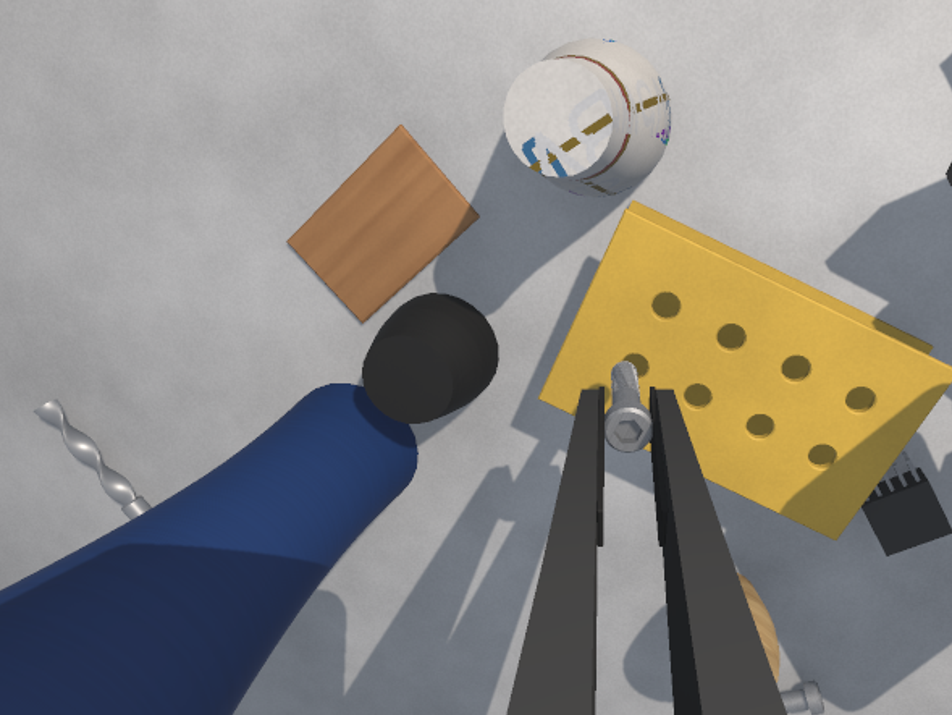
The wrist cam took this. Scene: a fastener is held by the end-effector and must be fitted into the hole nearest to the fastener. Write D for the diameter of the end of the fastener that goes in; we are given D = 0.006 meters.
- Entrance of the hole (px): [634, 367]
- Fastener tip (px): [624, 372]
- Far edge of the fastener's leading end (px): [621, 384]
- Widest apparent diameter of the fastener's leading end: 26 px
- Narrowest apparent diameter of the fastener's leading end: 23 px
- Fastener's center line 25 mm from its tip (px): [627, 421]
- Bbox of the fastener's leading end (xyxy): [611, 360, 636, 384]
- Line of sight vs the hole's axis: 21.5°
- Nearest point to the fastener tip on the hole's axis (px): [629, 384]
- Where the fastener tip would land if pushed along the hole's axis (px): [629, 355]
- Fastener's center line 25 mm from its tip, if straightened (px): [610, 420]
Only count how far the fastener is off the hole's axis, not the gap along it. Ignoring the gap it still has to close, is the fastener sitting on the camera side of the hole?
Yes
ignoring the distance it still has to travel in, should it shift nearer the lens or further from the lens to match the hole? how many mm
further from the lens, 2.5 mm
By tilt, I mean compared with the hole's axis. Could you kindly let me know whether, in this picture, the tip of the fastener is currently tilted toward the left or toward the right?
The tip is tilted toward the left.
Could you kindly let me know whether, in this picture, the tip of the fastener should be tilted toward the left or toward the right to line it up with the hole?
The tip should be tilted toward the right.
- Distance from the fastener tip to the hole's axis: 3.2 mm
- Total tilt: 7.6°
